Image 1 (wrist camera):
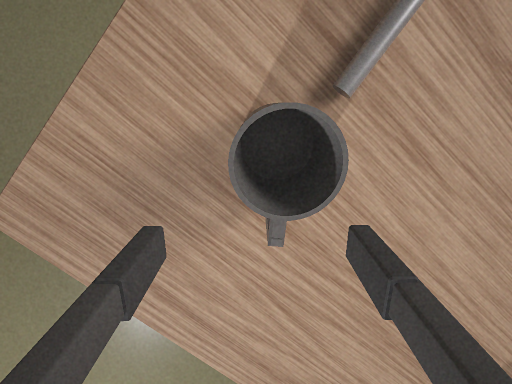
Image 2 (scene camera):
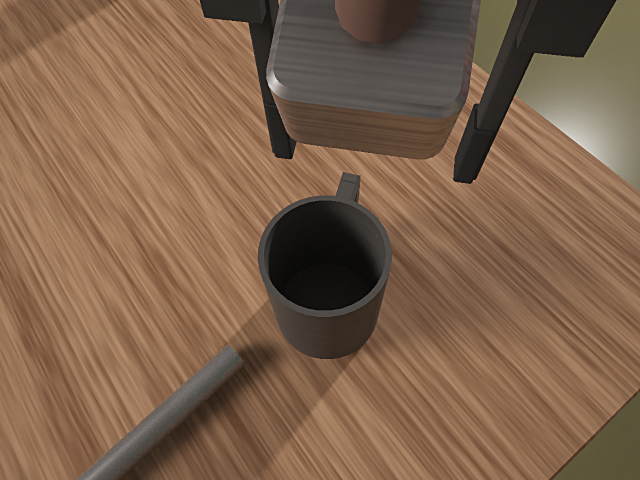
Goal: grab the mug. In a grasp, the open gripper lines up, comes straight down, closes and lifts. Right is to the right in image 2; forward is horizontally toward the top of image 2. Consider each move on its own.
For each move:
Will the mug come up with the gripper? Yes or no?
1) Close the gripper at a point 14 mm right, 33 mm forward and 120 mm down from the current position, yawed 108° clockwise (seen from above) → Yes
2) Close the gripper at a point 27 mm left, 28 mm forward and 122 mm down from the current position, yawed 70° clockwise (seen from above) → Yes
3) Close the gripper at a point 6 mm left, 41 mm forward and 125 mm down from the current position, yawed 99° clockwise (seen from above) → Yes
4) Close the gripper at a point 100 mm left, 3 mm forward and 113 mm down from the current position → No
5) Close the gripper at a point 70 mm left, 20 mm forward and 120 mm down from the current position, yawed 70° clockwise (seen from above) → No
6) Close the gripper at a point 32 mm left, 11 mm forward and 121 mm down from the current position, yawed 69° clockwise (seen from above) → Yes
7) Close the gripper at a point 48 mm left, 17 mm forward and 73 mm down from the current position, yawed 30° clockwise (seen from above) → No
